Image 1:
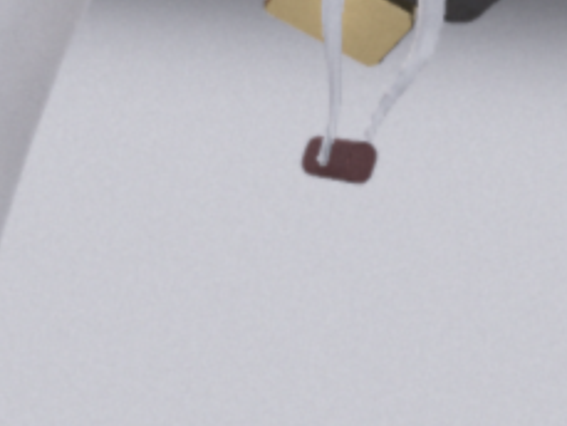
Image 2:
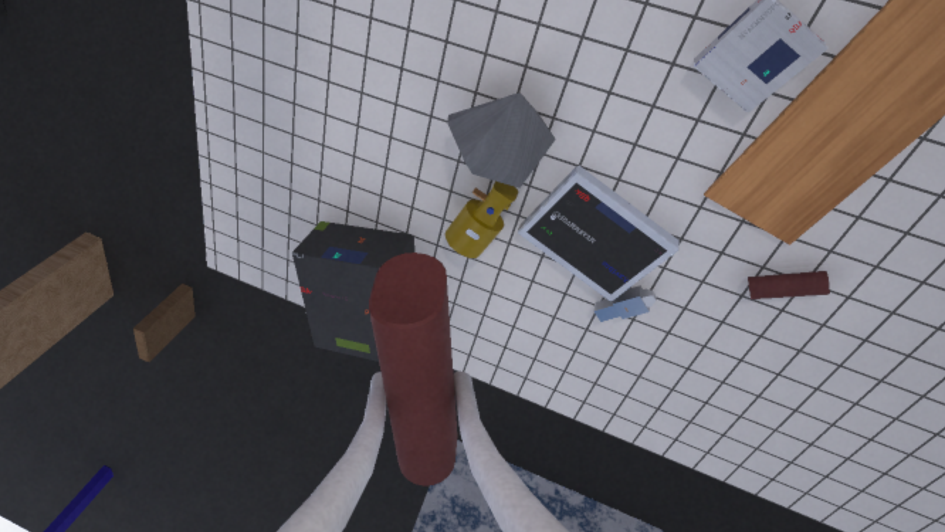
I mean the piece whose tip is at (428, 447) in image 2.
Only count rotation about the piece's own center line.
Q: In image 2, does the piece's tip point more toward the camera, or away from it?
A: Away
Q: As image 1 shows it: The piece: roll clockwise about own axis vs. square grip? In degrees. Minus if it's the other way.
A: -7
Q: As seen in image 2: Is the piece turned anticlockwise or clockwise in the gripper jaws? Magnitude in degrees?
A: Clockwise, 7 degrees
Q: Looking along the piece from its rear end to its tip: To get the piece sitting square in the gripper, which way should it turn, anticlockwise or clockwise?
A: Anticlockwise
